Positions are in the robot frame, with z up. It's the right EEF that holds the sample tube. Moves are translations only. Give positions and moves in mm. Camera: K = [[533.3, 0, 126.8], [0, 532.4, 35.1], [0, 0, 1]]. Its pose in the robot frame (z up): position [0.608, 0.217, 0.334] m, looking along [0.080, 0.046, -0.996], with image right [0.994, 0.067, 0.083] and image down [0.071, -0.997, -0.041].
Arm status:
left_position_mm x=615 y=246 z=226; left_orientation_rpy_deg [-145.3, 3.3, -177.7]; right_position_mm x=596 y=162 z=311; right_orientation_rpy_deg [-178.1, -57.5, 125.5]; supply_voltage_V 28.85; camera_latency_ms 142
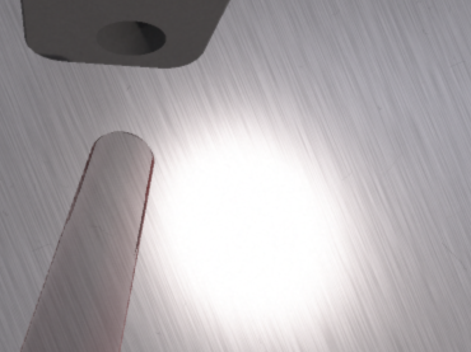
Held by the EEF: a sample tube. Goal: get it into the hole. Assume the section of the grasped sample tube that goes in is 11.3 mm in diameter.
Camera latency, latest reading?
142 ms
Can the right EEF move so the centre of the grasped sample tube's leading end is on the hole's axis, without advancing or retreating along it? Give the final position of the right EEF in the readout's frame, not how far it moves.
x=597 y=163 z=312
